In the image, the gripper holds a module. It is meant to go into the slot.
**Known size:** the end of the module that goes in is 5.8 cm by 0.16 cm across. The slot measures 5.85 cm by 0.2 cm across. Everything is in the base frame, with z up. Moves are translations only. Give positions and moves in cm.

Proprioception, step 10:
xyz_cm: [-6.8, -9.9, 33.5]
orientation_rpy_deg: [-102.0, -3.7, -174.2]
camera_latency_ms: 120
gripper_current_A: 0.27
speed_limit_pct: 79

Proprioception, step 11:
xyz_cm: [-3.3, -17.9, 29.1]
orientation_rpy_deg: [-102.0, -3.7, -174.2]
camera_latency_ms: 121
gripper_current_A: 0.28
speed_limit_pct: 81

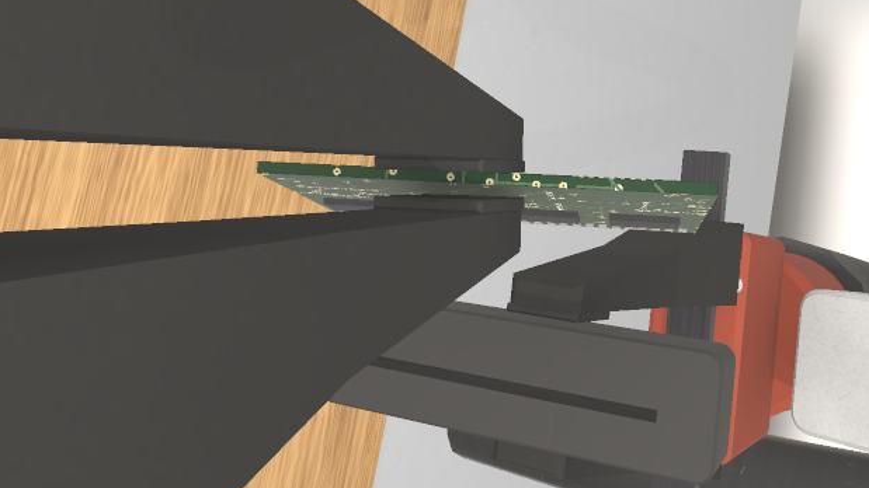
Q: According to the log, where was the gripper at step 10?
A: [-6.8, -9.9, 33.5]
